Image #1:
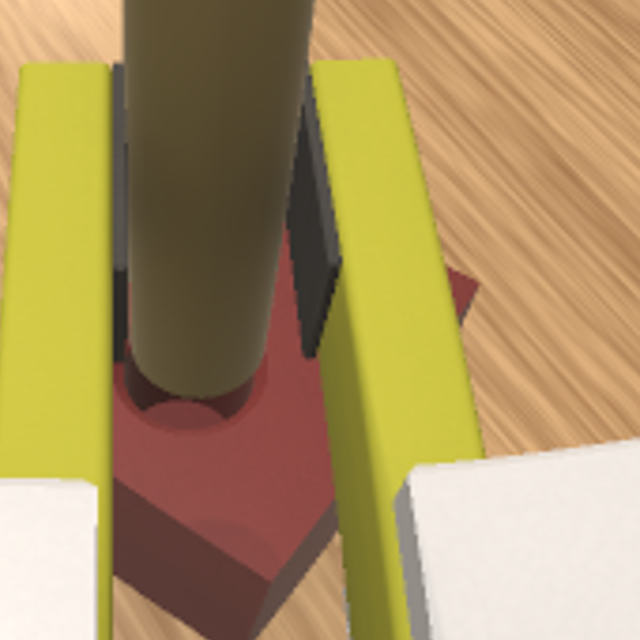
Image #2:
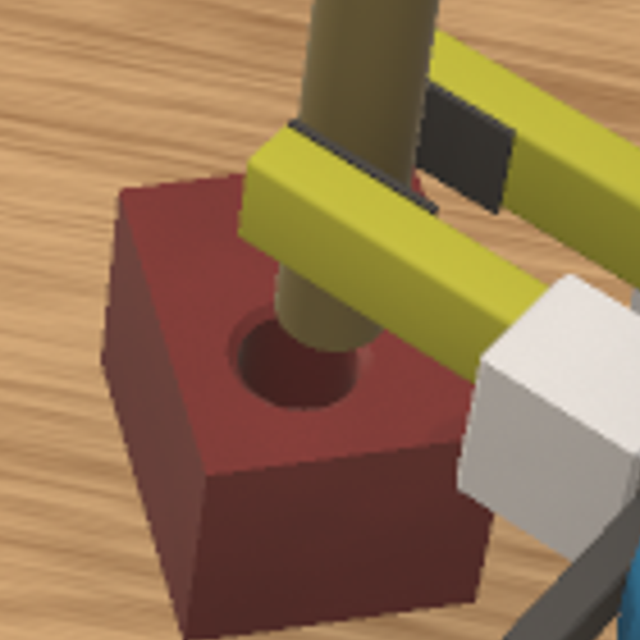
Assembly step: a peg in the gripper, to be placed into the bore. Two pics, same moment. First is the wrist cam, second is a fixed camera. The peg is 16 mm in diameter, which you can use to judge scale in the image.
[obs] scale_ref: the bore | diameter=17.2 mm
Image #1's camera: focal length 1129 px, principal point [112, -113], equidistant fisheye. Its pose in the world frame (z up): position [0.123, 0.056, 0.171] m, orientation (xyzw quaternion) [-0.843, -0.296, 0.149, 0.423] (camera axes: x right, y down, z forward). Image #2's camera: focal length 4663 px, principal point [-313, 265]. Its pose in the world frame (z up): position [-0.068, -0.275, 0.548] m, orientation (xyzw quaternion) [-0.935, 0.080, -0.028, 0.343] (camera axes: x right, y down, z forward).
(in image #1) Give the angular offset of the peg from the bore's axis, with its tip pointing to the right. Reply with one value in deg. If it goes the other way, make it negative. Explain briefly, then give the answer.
Tip at [198, 339]
50 mm back along its center line: [216, 42]
If it were straight, that would be at [230, 41]
The difference has a component of 14.1 px to the left
At about 11.67 px/mm, that's 14.1 / 11.67 = 1.2 mm
Its rear end leans asin(1.2 / 50) = 1° that way, so its tip points to the right
Answer: 1

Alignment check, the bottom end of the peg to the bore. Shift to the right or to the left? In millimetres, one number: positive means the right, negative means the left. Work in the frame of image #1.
-0.6

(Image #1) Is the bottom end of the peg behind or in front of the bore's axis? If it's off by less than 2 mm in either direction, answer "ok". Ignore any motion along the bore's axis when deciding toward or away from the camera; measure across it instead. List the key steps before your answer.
Image #1: tip at [198, 339], bore at [190, 366]
Image #2: tip at [332, 306], bore at [299, 355]
Let g be the gap along the axis, d the offset away from image #1's camera, and s the offset to the right in image #1
s ≈ 0.6 mm
In image #1 it looks 3.4 mm out along the axis: 0.49 g + 0.87 d = 3.4
In image #2 it looks 3.4 mm across the axis (right is positive): -0.79 d + 0.62 s = 3.4
Solving: g = 13.7 mm, d = -3.8 mm
Answer: In front
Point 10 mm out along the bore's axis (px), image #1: [194, 328]
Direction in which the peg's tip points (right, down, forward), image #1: [0.02, 0.80, 0.60]
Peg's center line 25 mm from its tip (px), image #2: [349, 189]
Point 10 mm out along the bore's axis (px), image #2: [306, 309]
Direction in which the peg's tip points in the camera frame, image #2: [0.02, 0.63, 0.77]
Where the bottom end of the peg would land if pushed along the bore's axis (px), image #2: [322, 369]
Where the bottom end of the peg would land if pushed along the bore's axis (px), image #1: [191, 392]

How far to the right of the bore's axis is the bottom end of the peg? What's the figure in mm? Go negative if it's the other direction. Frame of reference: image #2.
3.4
